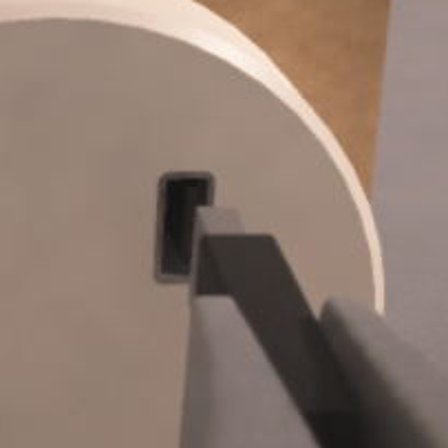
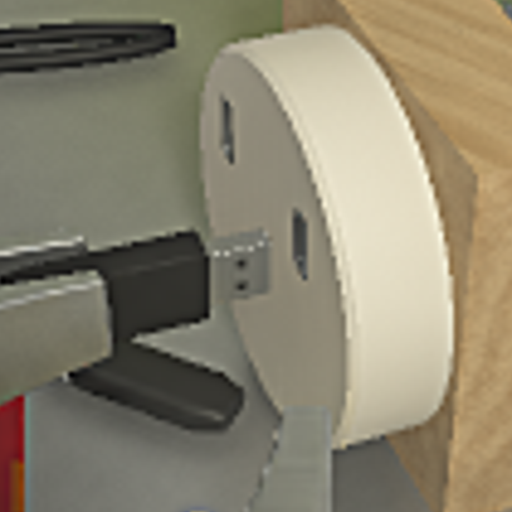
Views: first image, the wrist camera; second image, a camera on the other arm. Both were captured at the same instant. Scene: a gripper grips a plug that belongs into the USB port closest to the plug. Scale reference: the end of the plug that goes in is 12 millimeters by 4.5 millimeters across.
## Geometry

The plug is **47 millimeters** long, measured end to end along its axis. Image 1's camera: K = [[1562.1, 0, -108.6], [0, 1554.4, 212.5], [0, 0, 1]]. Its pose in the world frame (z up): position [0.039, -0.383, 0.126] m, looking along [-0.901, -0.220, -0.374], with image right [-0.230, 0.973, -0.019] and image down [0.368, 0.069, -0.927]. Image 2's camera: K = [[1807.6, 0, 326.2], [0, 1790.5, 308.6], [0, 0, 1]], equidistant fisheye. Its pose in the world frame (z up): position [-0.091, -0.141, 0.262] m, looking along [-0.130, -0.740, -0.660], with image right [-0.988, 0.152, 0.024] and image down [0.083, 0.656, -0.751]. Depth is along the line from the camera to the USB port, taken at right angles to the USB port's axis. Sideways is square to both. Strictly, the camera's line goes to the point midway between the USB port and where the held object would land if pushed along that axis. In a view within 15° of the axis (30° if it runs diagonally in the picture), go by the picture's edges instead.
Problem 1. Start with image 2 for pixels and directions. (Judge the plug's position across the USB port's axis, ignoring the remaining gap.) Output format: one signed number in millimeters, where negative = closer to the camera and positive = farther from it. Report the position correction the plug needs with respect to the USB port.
1.0
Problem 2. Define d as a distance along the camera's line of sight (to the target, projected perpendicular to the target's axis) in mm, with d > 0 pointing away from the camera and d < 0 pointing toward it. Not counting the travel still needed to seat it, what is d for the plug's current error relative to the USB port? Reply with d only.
-1.0
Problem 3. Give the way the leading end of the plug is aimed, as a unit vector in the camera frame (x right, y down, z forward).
[0.94, -0.22, 0.27]
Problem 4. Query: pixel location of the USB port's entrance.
[300, 243]
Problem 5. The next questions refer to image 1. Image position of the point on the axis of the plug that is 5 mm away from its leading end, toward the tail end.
[219, 275]
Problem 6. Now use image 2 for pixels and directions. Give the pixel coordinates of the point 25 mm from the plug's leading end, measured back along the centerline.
[132, 290]
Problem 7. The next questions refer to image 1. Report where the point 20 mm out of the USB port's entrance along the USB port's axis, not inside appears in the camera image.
[219, 303]
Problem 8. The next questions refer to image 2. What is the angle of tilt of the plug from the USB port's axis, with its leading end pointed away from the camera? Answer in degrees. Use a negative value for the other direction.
-2
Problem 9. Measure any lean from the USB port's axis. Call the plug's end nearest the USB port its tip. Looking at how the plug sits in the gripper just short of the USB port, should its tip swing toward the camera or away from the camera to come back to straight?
Its tip should swing 2° away from the camera.
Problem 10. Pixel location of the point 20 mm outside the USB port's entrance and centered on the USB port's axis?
[195, 269]
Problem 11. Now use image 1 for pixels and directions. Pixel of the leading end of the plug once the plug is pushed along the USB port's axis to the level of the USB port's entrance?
[199, 232]
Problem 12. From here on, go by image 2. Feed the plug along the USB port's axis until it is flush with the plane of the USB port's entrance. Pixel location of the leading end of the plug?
[304, 251]
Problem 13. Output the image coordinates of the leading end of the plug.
[267, 260]
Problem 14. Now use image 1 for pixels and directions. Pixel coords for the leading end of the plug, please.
[211, 256]
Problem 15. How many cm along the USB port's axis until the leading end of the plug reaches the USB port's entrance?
0.70 cm
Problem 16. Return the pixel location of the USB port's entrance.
[184, 228]
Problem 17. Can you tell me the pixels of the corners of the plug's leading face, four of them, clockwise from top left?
[195, 205], [236, 206], [227, 305], [187, 305]
